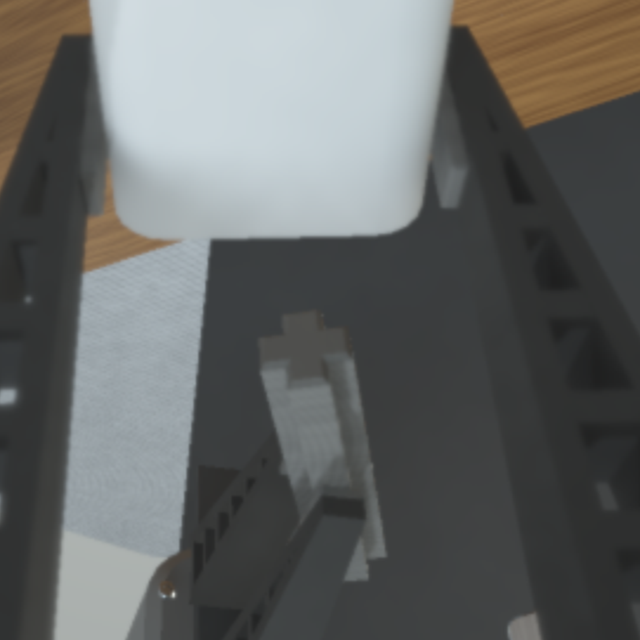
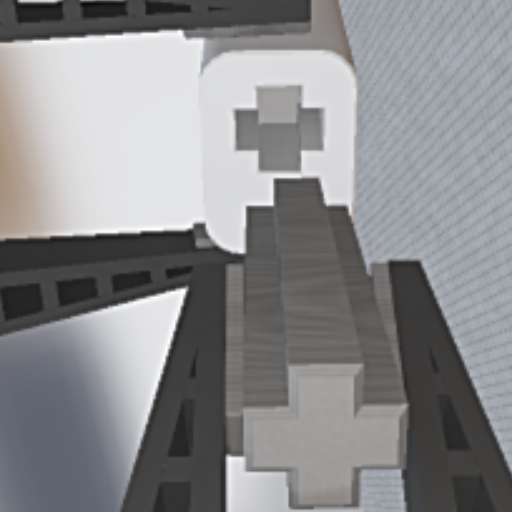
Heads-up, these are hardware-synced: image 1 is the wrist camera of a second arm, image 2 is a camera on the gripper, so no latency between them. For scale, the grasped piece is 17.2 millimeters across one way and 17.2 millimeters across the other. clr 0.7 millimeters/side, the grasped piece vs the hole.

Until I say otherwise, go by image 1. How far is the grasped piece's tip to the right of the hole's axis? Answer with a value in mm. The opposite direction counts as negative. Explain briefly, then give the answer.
Tip at (304, 345), hole at (305, 160)
Gap along the axis ≈ 47.6 mm
Pushed straight in, it lands at (314, 153)
Its miss has a component of 9.2 px right
Scale that way ≈ 6.49 px/mm
Offset = 9.2 / 6.49 = 1.4 mm
So: 1.4

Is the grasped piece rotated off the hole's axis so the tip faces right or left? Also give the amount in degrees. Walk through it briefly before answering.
Tip at (304, 345)
30 mm back along its center line: (323, 434)
If it were straight, that would be at (299, 436)
The difference has a component of 24.4 px right
At about 4.89 px/mm, that's 24.4 / 4.89 = 5.0 mm
Its tail end leans asin(5.0 / 30) = 10° that way, so its tip points left
So: 10° left

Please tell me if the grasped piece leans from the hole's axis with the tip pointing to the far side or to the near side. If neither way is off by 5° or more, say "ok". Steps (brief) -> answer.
Tip at (304, 345)
30 mm back along its center line: (323, 434)
If it were straight, that would be at (299, 436)
The difference has a component of 2.9 px to the far side
At about 4.25 px/mm, that's 2.9 / 4.25 = 0.7 mm
Its tail end leans asin(0.7 / 30) = 1° that way, so its tip points to the near side
So: ok

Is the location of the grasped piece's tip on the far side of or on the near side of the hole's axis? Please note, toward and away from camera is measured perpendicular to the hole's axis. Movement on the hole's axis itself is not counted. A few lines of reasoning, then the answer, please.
Image 1: tip at (304, 345), hole at (305, 160)
Image 2: tip at (296, 225), hole at (280, 130)
Let g be the gap along the axis, d the offset away from image 1's camera, and s the offset to the right in image 1
s ≈ 1.4 mm
In image 1 it looks 34.3 mm out along the axis: 0.75 g - 0.67 d = 34.3
In image 2 it looks 1.8 mm across the axis (right is positive): 1.0 d - 0.06 s = 1.8
Solving: g = 47.4 mm, d = 1.9 mm
So: Far side

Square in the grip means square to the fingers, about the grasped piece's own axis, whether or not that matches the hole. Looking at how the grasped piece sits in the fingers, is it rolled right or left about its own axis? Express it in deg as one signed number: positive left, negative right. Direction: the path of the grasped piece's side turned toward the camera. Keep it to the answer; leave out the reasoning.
0
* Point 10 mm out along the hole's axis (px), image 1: (302, 207)
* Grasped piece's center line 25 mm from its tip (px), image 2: (303, 274)
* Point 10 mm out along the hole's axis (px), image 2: (281, 149)
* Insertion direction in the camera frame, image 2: [-0.03, -0.59, 0.81]
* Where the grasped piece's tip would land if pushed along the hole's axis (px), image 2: (288, 123)
